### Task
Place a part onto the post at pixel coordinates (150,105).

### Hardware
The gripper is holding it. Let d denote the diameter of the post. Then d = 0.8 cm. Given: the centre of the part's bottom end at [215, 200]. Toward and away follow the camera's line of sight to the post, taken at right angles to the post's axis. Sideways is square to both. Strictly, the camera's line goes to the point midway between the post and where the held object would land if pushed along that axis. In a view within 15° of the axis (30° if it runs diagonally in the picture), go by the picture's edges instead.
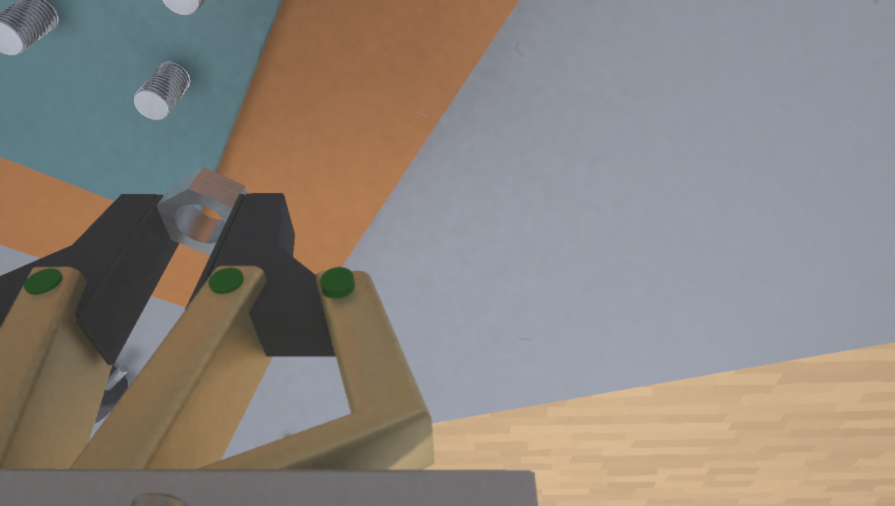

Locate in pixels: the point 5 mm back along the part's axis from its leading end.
[204, 217]
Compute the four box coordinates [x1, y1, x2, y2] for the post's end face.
[133, 90, 168, 120]
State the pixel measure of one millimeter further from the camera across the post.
3.4
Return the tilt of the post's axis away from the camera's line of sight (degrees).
39°
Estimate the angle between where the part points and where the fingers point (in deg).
2°
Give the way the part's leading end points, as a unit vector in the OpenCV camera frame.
[0.04, -0.66, 0.75]
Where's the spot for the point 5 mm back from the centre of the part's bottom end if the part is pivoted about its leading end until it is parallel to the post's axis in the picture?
[205, 218]
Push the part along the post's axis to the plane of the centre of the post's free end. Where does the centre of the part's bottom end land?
[267, 99]
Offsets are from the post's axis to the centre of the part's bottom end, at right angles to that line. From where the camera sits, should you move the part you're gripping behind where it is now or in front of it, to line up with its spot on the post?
Behind
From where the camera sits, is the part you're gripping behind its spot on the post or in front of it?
In front
